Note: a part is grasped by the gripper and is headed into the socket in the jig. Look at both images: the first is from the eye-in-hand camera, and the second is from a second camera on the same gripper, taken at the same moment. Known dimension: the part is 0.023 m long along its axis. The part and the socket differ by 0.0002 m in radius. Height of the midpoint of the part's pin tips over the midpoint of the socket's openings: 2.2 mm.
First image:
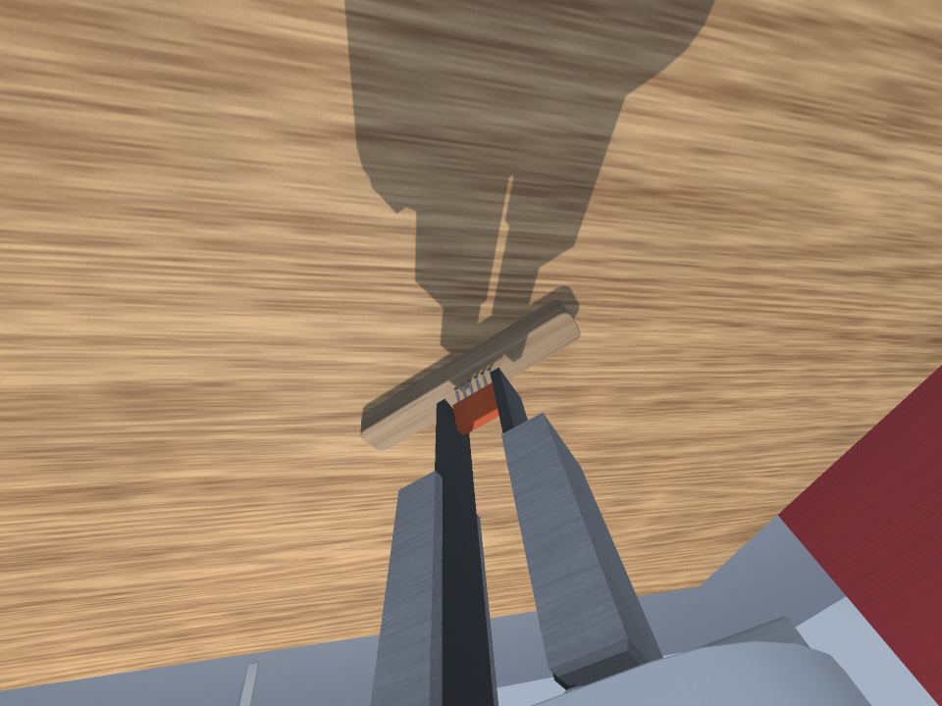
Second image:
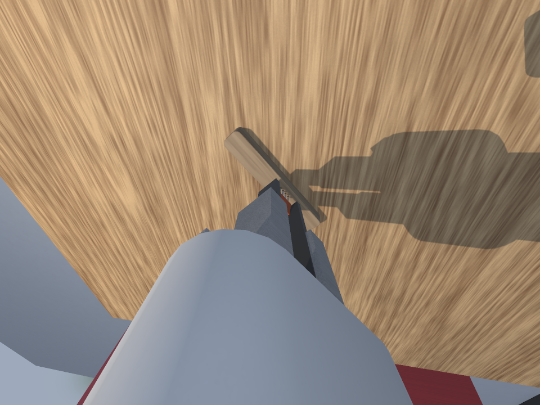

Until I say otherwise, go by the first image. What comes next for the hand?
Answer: It's lined up and straight, so slide it straight in.
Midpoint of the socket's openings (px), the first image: [472, 379]
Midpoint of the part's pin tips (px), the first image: [473, 382]
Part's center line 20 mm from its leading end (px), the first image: [482, 415]
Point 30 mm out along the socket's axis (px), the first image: [486, 430]
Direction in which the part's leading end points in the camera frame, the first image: [-0.17, -0.60, 0.78]
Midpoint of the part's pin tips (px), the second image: [281, 190]
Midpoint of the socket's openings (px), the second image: [281, 189]
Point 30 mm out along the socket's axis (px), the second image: [277, 210]
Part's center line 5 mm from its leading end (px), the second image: [280, 194]
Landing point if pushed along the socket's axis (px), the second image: [281, 189]
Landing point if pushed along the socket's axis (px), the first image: [472, 378]
